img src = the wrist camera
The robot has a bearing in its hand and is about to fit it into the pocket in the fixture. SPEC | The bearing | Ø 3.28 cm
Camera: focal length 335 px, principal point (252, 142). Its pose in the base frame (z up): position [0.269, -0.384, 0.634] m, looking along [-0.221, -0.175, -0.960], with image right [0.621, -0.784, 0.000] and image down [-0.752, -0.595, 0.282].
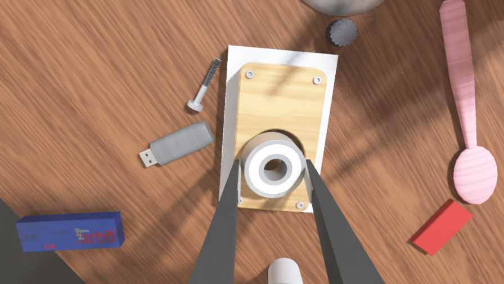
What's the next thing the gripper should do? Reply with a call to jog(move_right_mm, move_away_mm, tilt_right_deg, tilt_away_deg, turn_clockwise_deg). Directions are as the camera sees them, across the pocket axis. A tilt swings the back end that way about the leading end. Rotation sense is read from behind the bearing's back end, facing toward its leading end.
jog(2.9, 0.4, -8, -4, 0)

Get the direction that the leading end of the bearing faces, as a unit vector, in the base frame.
[-0.07, 0.14, -0.99]

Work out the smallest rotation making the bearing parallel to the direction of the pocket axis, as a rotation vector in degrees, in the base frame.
[-8, -4, 0]

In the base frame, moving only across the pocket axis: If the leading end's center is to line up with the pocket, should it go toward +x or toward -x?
+x

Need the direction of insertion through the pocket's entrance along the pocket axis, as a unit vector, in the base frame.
[0.00, 0.00, -1.00]

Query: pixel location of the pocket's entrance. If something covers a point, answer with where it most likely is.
(274, 158)

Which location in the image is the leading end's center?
(270, 160)

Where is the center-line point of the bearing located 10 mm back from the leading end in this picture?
(273, 167)

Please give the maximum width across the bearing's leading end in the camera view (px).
59 px

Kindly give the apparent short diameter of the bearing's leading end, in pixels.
53 px

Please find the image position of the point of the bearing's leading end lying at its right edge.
(298, 153)

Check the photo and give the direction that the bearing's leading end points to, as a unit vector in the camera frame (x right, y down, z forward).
[-0.15, -0.31, 0.94]

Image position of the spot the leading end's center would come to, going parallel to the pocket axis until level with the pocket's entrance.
(269, 158)

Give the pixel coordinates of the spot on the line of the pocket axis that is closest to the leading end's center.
(275, 160)
